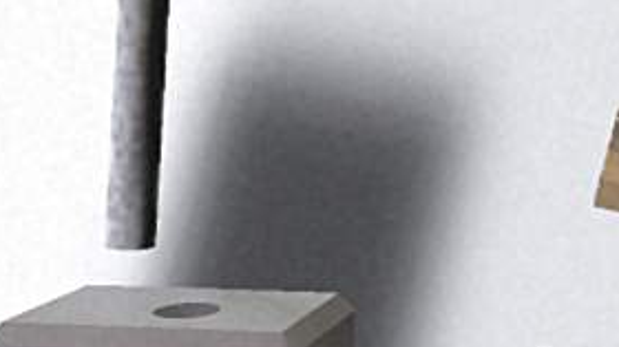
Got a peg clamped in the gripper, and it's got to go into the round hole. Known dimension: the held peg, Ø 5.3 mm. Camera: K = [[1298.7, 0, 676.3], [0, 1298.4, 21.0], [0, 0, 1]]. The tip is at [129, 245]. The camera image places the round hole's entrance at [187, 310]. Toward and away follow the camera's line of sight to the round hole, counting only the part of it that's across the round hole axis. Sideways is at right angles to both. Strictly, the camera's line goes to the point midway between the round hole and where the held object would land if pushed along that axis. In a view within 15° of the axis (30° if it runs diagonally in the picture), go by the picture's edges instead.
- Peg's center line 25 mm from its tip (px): [143, 14]
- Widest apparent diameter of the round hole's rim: 69 px
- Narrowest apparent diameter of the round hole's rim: 15 px
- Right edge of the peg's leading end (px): [155, 245]
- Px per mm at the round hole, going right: 12.0
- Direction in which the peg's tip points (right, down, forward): [-0.07, 1.00, 0.04]
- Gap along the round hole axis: 0.9 mm
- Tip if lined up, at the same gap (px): [187, 300]
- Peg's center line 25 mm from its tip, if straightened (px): [131, 13]
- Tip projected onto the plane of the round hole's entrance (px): [129, 253]
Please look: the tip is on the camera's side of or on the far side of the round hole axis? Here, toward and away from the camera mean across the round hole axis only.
Far side
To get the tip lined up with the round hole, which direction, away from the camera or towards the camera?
Towards
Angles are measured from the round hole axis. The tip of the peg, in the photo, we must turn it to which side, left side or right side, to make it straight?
right
